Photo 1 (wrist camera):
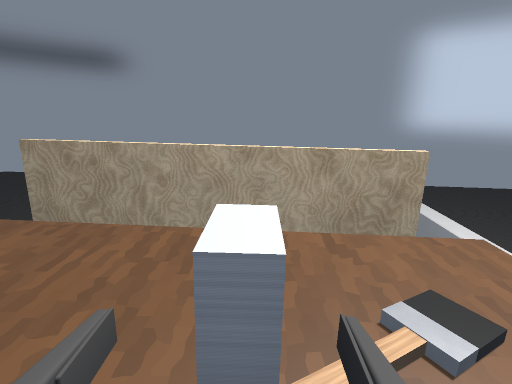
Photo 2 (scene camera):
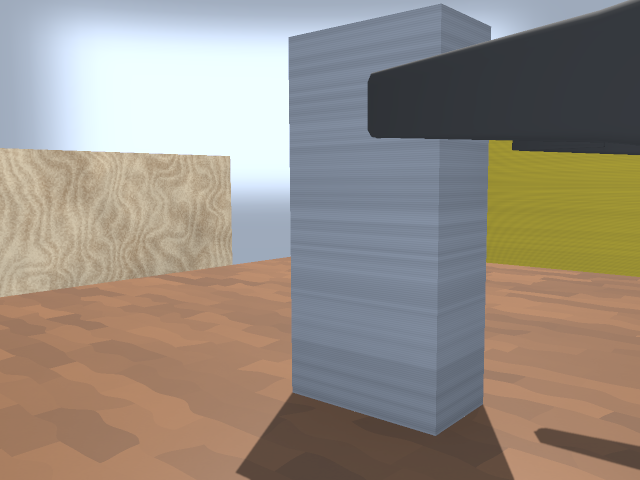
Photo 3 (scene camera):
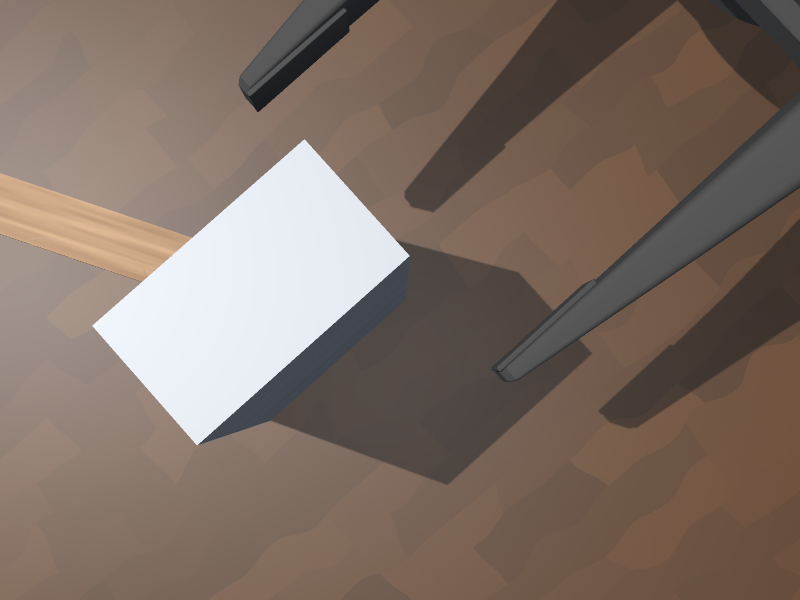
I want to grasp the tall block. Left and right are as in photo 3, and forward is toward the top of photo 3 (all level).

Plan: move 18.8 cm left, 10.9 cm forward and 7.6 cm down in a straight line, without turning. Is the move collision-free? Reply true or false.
false
